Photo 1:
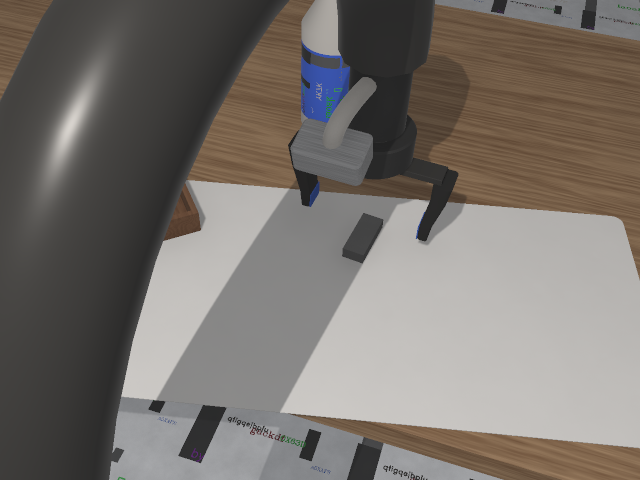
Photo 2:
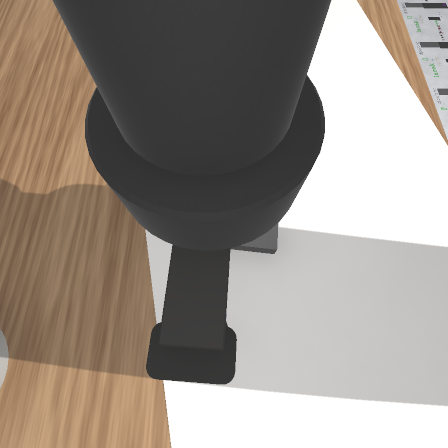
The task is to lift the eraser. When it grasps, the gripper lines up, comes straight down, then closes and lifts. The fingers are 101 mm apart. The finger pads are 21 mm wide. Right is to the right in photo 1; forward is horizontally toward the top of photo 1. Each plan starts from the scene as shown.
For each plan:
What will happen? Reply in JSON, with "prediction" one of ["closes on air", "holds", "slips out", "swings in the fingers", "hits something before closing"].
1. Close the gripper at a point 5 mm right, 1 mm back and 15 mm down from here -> {"prediction": "holds"}
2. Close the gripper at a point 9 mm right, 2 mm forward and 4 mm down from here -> {"prediction": "closes on air"}
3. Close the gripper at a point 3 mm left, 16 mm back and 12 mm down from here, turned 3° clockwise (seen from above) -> {"prediction": "holds"}
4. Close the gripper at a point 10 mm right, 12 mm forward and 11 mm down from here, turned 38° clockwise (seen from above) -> {"prediction": "slips out"}
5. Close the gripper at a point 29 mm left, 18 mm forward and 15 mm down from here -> {"prediction": "slips out"}
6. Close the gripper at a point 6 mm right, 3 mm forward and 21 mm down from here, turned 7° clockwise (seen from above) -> {"prediction": "hits something before closing"}
